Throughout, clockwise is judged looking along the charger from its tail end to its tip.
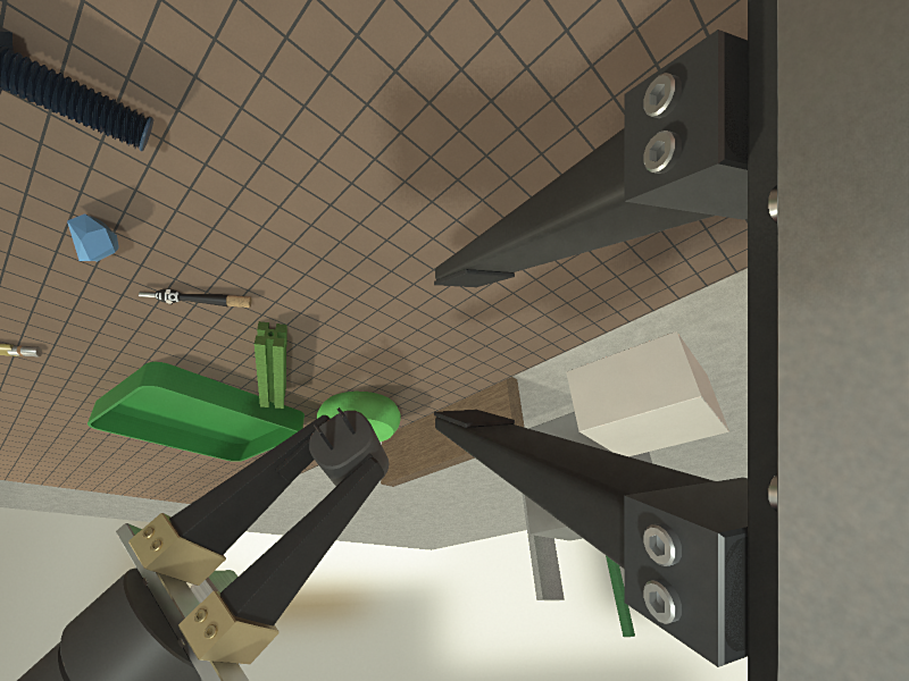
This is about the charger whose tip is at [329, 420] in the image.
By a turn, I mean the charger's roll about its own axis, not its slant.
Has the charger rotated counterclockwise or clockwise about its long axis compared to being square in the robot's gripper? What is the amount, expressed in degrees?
Counterclockwise, 9°
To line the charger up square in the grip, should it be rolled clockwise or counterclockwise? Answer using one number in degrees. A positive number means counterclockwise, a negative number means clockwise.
-9
